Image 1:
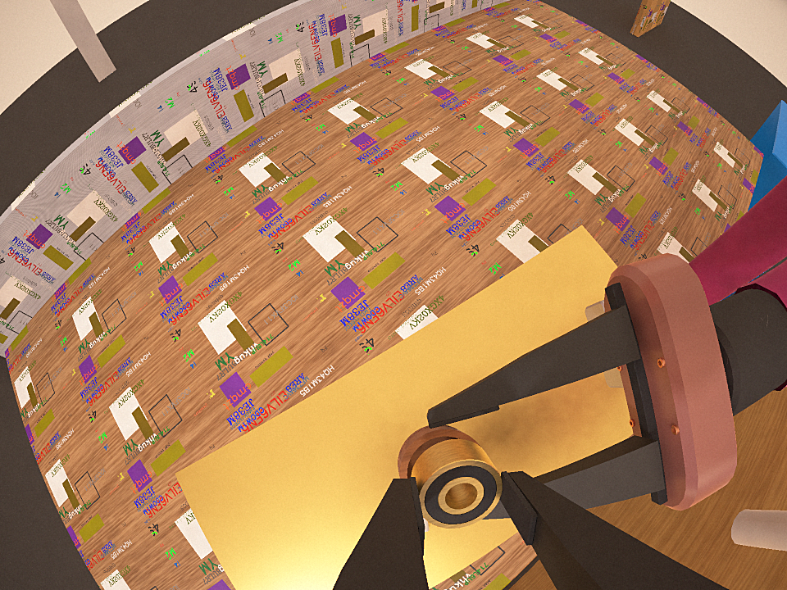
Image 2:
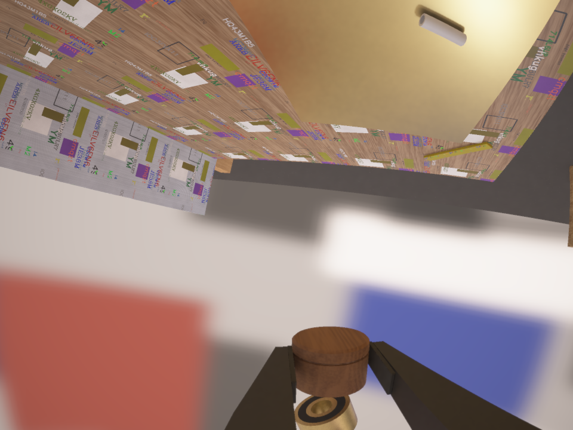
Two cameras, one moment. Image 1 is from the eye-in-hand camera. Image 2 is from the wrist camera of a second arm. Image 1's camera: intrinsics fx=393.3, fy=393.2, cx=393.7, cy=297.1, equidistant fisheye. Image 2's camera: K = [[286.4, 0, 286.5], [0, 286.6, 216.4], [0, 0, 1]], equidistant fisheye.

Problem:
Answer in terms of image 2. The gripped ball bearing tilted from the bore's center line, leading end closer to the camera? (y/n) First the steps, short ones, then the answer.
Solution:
Leading end at (321, 406)
10 mm back along its center line: (327, 419)
If it were straight, that would be at (320, 420)
The difference has a component of 0.7 px farther from the camera
At about 1.0 px/mm, that's 0.7 / 1.0 = 0.7 mm
Its tail end leans asin(0.7 / 10) = 4° that way, so its leading end points closer to the camera
Answer: Yes
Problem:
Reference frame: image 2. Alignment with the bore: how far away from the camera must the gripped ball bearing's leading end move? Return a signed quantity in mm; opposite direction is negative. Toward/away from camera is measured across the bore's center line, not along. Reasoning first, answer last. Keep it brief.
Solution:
Image 2: leading end at (321, 406), bore at (328, 378)
Image 1: leading end at (451, 473), bore at (444, 472)
Let g be the gap along the axis, d the offset away from image 2's camera, and s the offset to the right in image 2
s ≈ -3.0 mm
In image 2 it looks 16.0 mm out along the axis: 0.88 g - 0.47 d - 0.01 s = 16.0
In image 1 it looks 1.7 mm across the axis (right is positive): -0.98 d - 0.18 s = 1.7
Solving: g = 17.5 mm, d = -1.2 mm
Answer: 1.2
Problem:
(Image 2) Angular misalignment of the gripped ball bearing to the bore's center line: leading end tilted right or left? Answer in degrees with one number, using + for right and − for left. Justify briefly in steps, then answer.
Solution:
Leading end at (321, 406)
10 mm back along its center line: (327, 419)
If it were straight, that would be at (320, 420)
The difference has a component of 6.4 px right
At about 1.84 px/mm, that's 6.4 / 1.84 = 3.5 mm
Its tail end leans asin(3.5 / 10) = 20° that way, so its leading end points left
Answer: -20
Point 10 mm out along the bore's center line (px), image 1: (448, 477)
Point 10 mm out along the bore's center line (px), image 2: (327, 394)
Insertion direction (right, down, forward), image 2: [0.01, -1.00, 0.08]
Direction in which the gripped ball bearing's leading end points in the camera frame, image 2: [-0.35, -0.94, 0.05]
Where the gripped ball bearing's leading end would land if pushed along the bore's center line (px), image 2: (323, 379)
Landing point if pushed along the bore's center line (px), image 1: (444, 465)
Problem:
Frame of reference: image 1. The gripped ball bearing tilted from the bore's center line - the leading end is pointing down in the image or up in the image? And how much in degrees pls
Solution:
20° up
